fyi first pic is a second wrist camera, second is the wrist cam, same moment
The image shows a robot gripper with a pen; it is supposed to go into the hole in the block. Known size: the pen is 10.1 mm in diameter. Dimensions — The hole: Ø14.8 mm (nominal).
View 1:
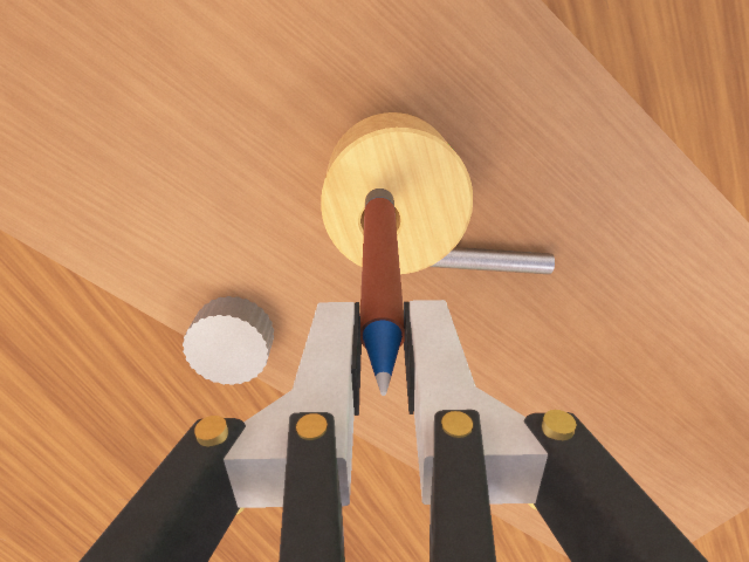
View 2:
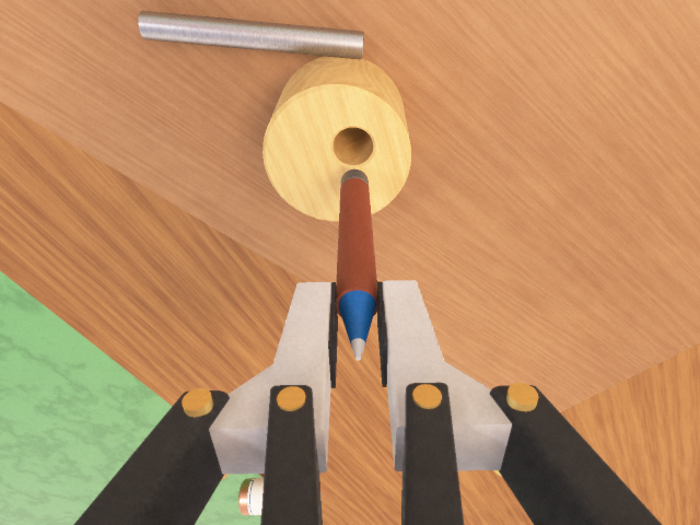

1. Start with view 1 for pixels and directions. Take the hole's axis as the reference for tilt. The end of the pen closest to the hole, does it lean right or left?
It leans right.
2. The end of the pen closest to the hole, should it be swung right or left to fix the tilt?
It should be swung left.
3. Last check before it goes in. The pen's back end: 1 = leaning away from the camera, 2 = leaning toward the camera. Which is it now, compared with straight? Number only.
1
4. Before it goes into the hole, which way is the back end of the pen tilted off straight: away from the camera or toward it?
The back end is tilted 6.0° away from the camera.
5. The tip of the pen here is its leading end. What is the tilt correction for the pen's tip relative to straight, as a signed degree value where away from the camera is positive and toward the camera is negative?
+6.0°
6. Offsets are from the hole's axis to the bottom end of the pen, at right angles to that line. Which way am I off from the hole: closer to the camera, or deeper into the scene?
Closer to the camera.
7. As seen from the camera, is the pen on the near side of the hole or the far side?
near
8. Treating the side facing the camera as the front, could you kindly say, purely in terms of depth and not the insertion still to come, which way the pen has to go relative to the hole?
Toward the back
